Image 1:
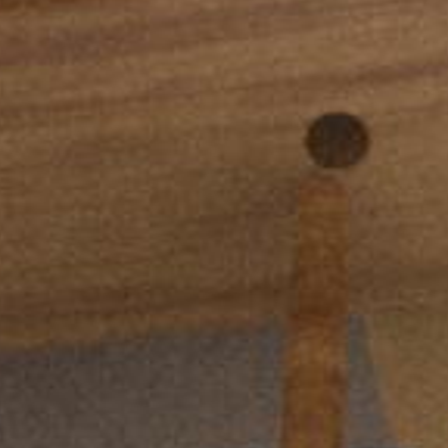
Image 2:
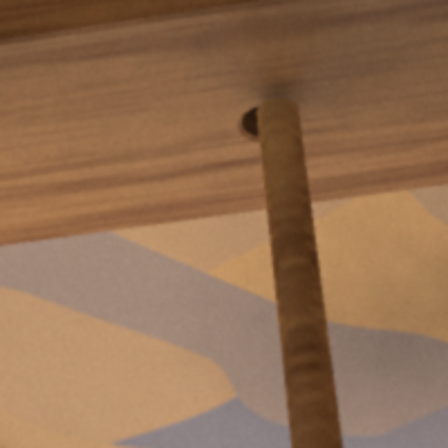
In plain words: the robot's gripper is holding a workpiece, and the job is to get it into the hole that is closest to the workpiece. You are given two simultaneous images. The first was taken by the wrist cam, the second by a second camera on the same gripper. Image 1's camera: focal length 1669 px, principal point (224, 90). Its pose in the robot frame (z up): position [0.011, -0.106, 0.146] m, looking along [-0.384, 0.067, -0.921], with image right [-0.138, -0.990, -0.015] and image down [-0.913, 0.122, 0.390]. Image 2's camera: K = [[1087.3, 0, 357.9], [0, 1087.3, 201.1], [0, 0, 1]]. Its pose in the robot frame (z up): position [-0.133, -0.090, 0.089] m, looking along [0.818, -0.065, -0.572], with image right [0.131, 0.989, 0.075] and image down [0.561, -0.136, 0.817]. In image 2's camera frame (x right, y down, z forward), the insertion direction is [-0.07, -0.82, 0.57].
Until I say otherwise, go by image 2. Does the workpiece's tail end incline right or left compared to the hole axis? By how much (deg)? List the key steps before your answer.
Tip at (277, 111)
30 mm back along its center line: (310, 391)
If it were straight, that would be at (289, 393)
The difference has a component of 21.2 px right
At about 12.23 px/mm, that's 21.2 / 12.23 = 1.7 mm
Its tail end leans asin(1.7 / 30) = 3° that way, so its tip points left
So: right, 3 degrees
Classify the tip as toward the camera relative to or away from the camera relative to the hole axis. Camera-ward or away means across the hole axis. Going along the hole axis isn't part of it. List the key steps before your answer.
Image 2: tip at (277, 111), hole at (267, 124)
Image 1: tip at (322, 199), hole at (336, 143)
Let g be the gap along the axis, d the offset away from image 2's camera, and s the offset to the right in image 2
s ≈ 1.1 mm
In image 2 it looks -1.2 mm out along the axis: 0.77 g + 0.63 d = -1.2
In image 1 it looks 4.5 mm out along the axis: 0.42 g - 0.89 d - 0.15 s = 4.5
Solving: g = 2.0 mm, d = -4.3 mm
So: toward
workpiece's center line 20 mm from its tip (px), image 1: (317, 322)
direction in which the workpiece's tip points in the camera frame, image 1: [0.07, -0.39, 0.92]
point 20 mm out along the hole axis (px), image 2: (273, 294)
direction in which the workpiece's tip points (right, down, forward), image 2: [-0.13, -0.81, 0.57]
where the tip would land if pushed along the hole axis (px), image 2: (277, 97)
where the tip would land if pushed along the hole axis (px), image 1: (321, 189)
